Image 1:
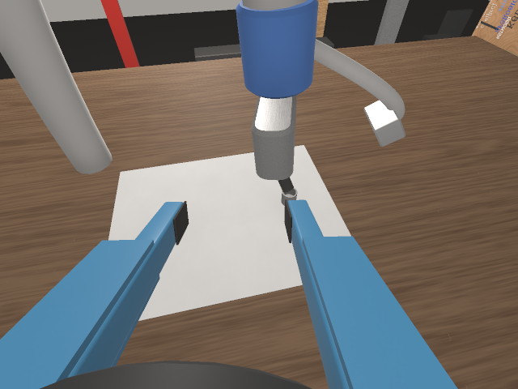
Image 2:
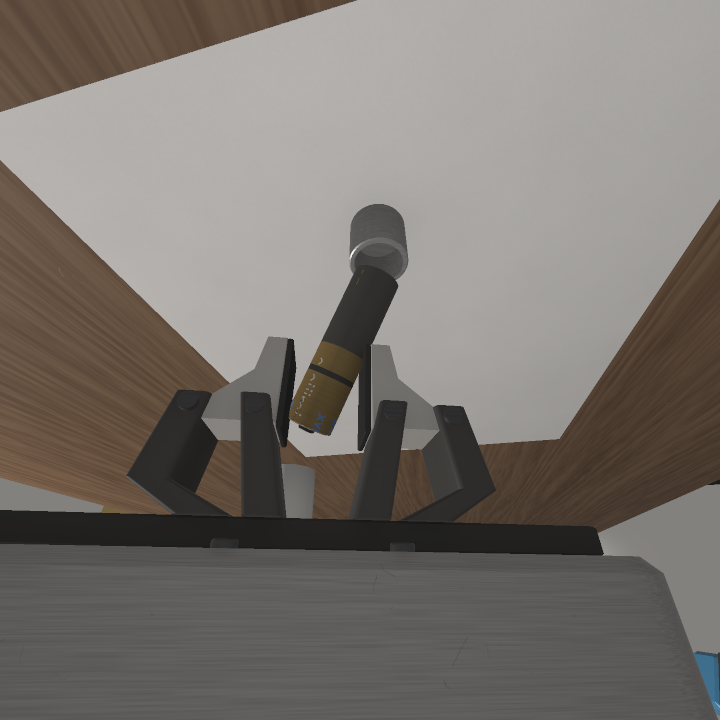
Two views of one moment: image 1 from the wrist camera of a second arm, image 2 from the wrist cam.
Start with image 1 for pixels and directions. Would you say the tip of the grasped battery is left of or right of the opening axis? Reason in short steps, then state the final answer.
Tip at (288, 189), opening at (289, 191)
Gap along the axis ≈ 3.9 mm
Pushed straight in, it lands at (288, 191)
Its miss has a component of 1.6 px left
Scale that way ≈ 0.83 px/mm
Offset = 1.6 / 0.83 = 1.9 mm
Final answer: Left
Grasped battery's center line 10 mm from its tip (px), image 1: (285, 182)
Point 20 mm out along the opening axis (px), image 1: (291, 180)
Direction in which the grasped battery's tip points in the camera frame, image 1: [0.40, 0.85, 0.34]
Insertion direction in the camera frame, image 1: [0.01, 0.66, 0.75]
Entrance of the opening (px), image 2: (378, 263)
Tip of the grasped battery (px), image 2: (377, 277)
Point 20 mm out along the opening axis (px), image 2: (380, 311)
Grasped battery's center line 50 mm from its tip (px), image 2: (307, 426)
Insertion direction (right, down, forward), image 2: [0.01, -0.82, 0.57]
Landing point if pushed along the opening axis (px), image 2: (377, 268)

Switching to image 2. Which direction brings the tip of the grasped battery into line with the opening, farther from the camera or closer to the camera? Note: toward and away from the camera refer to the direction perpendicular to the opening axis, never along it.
Closer
